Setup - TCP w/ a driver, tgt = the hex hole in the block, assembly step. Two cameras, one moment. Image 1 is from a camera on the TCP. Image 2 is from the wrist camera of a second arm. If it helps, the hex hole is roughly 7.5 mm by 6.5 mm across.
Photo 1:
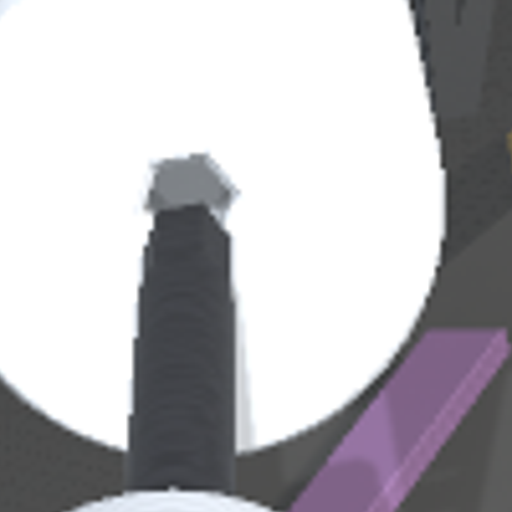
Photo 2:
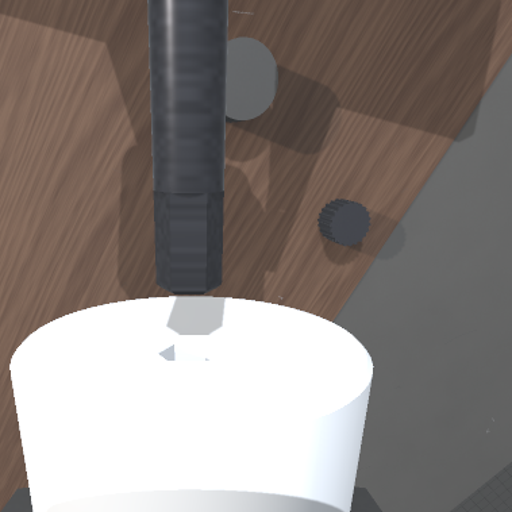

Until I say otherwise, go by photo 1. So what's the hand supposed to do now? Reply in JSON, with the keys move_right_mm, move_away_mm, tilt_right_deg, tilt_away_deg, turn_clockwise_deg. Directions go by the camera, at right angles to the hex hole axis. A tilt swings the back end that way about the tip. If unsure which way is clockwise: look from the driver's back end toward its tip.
{"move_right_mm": -0.1, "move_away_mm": 0.1, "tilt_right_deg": 0, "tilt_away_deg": 0, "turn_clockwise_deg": 0}

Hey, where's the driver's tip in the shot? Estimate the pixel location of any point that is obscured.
(187, 244)

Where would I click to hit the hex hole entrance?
(187, 209)

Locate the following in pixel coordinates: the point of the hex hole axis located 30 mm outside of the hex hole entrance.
(181, 383)

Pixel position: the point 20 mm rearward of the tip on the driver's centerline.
(183, 362)

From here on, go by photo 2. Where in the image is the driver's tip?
(189, 287)

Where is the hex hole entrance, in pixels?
(189, 347)

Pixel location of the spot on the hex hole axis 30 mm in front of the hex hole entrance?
(189, 35)

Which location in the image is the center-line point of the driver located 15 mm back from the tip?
(188, 134)

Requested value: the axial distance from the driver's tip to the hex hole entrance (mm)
7.0

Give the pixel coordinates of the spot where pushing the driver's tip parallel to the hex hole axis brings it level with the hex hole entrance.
(189, 347)

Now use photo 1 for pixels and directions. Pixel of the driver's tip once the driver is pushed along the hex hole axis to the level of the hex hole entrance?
(188, 208)
